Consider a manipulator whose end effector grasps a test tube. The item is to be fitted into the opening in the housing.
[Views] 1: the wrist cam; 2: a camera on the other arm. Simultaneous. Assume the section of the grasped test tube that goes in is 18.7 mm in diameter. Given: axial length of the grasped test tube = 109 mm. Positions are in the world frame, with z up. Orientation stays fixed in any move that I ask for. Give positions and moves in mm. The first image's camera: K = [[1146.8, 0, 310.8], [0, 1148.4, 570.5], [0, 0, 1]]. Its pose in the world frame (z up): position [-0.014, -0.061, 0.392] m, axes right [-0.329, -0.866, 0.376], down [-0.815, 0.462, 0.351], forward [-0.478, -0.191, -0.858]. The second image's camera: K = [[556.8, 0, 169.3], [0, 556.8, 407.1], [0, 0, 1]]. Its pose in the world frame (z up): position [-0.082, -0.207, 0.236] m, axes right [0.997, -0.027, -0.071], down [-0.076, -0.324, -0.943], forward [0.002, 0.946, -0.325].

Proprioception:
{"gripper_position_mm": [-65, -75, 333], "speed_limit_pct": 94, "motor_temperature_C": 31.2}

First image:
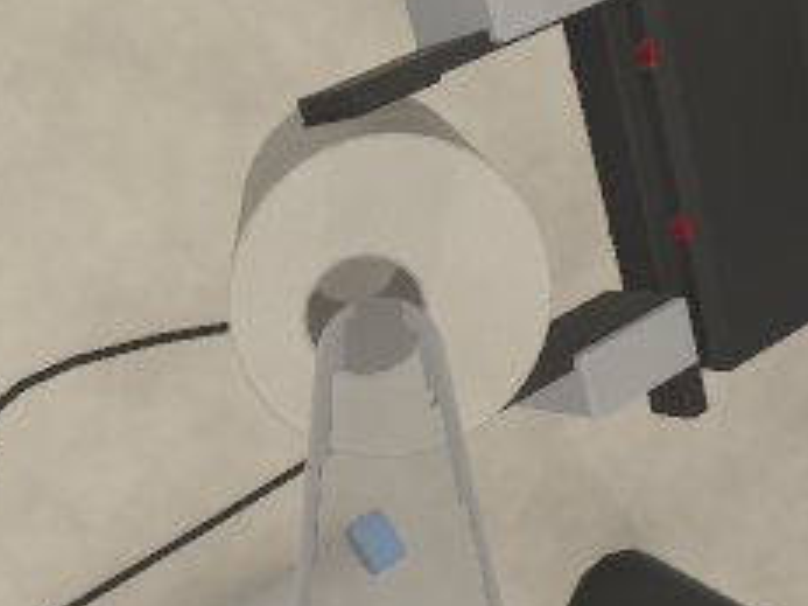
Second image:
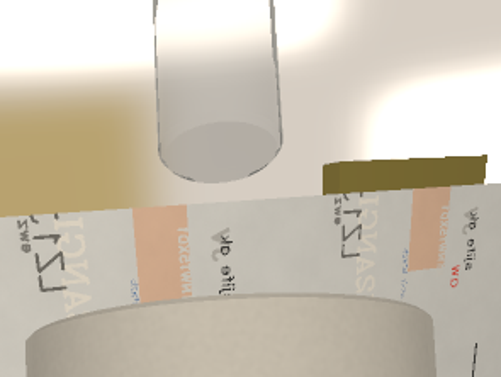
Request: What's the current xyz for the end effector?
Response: [-65, -75, 333]
